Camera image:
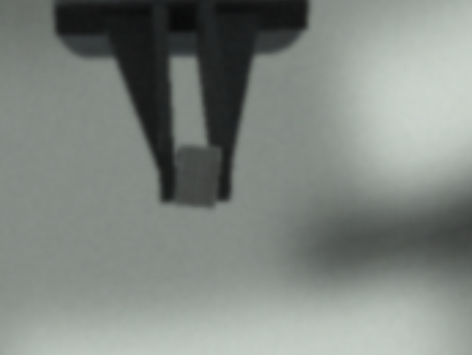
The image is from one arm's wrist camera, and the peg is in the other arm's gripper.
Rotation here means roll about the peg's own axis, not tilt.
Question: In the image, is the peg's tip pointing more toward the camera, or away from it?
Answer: Toward

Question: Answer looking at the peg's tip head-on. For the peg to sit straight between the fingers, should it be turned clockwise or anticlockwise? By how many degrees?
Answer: Anticlockwise, 6°
